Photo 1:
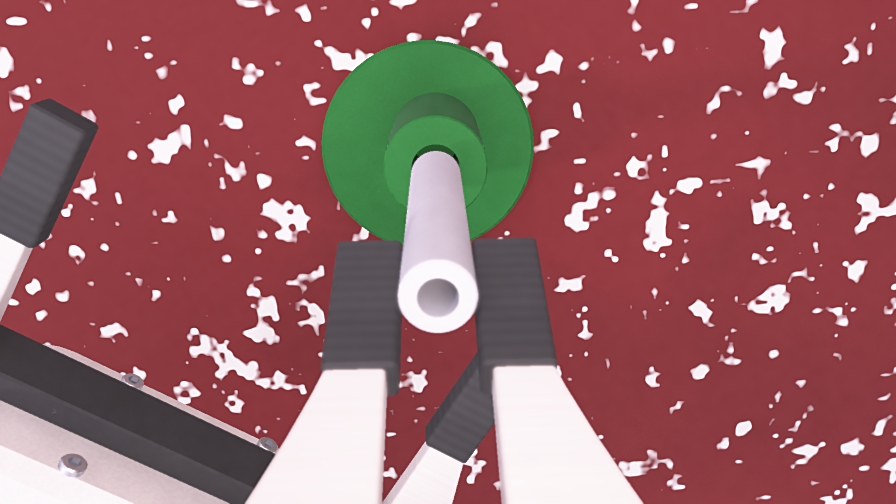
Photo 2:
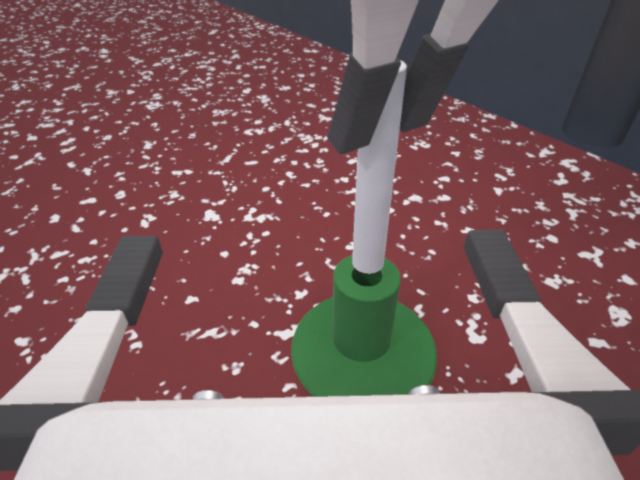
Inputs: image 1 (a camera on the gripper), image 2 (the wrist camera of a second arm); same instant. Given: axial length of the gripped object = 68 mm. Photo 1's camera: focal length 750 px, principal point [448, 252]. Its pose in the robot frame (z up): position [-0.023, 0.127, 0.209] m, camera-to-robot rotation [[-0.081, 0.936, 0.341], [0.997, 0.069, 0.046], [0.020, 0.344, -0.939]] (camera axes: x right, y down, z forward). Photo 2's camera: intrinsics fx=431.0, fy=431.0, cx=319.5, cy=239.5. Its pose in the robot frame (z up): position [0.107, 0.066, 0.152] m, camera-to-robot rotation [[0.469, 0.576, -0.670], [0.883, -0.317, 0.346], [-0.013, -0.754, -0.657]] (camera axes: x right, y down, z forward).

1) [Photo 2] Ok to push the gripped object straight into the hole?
Yes. It's lined up and straight, so slide it straight in.
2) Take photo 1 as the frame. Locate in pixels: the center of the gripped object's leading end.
[435, 175]
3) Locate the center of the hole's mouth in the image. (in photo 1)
[435, 168]
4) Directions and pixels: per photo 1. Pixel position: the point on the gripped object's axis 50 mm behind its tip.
[437, 252]
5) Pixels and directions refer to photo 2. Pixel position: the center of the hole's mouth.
[366, 275]
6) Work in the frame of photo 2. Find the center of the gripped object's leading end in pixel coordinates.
[367, 262]
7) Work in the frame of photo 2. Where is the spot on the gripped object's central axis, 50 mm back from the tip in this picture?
[378, 131]
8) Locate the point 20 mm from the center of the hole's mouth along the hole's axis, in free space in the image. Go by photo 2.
[370, 233]
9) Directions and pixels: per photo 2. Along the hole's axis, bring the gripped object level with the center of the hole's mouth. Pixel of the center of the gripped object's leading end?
[366, 275]
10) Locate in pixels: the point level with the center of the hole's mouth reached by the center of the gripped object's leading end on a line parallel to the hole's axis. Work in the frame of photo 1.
[435, 168]
